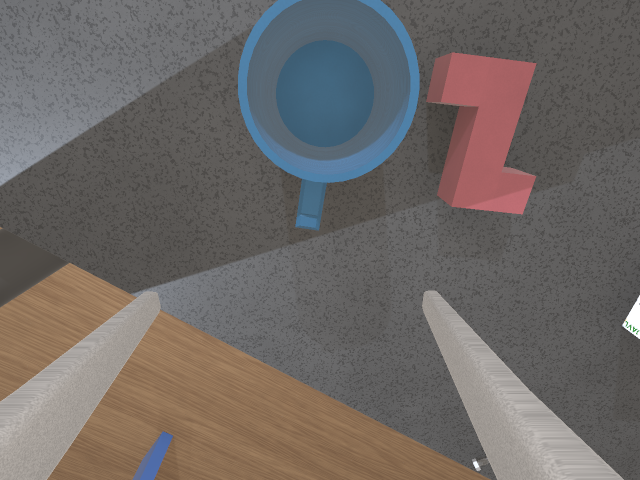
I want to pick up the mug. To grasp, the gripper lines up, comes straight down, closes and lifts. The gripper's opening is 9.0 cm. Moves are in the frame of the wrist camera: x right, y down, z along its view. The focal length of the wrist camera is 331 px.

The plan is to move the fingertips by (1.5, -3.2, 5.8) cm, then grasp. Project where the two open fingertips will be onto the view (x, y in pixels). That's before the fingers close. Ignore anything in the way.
(242, 218) and (416, 217)

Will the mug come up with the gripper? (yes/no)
yes

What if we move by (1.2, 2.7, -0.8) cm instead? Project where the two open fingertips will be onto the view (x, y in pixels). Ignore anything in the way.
(184, 389) and (467, 388)

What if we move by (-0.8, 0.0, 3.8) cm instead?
(181, 285) and (378, 284)
